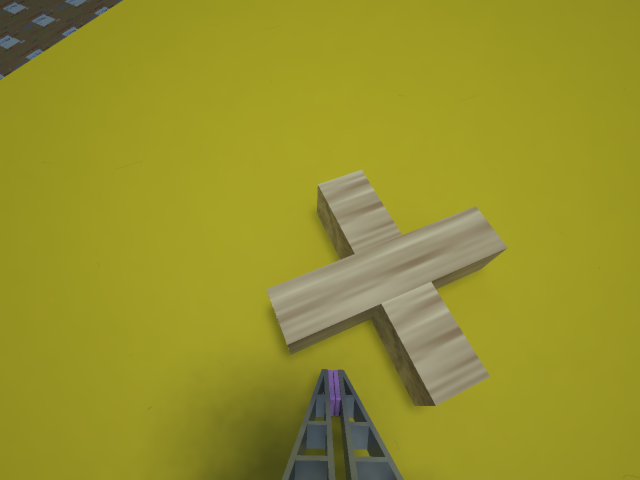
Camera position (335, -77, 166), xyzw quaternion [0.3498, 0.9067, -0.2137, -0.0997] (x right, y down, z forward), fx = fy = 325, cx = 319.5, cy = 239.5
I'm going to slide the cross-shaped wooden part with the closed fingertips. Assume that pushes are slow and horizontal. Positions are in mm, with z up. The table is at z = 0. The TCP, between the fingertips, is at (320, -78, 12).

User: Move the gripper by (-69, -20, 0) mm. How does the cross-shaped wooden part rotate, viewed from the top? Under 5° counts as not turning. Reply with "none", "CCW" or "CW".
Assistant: none
